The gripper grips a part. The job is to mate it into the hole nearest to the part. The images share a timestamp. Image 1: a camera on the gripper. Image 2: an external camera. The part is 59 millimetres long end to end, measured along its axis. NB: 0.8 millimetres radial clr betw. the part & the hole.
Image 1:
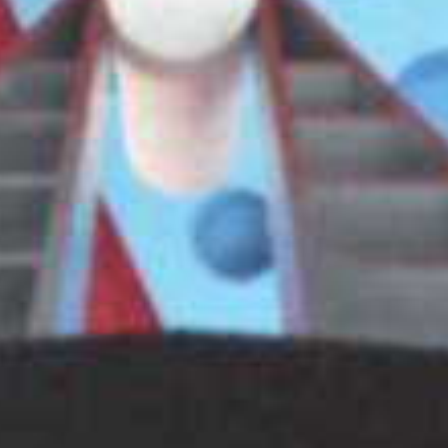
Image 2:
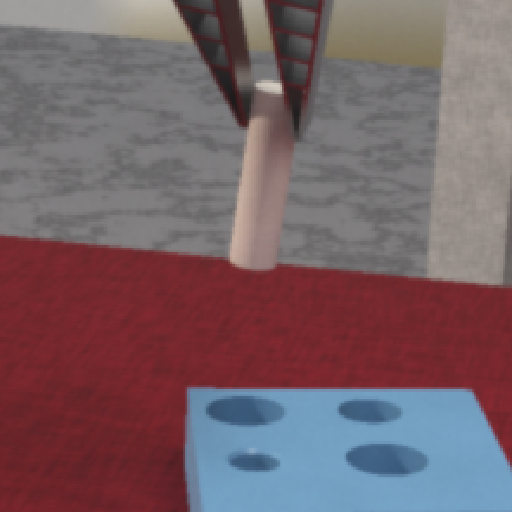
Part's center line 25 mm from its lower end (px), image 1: (181, 87)
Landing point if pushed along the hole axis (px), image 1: (221, 245)
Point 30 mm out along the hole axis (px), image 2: (259, 376)
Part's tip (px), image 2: (252, 261)
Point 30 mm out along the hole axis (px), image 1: (228, 191)
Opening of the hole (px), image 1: (240, 230)
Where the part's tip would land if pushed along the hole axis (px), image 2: (242, 460)
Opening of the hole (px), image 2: (255, 459)
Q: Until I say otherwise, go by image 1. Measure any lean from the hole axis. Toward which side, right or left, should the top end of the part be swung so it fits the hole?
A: left
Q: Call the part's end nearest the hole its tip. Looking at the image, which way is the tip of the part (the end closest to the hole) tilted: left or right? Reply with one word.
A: left
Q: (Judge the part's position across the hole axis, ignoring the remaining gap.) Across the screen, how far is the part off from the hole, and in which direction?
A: 3.5 mm to the left
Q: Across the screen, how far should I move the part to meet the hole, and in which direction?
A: 3.5 mm to the right
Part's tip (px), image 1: (182, 141)
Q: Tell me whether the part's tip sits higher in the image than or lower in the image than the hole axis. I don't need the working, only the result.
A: Lower
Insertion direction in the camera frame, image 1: [0.11, 0.35, 0.93]
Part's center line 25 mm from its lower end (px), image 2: (263, 189)
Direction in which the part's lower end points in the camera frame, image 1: [0.01, 0.35, 0.94]
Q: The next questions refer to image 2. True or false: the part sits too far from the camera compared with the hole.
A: False
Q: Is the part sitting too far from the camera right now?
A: No
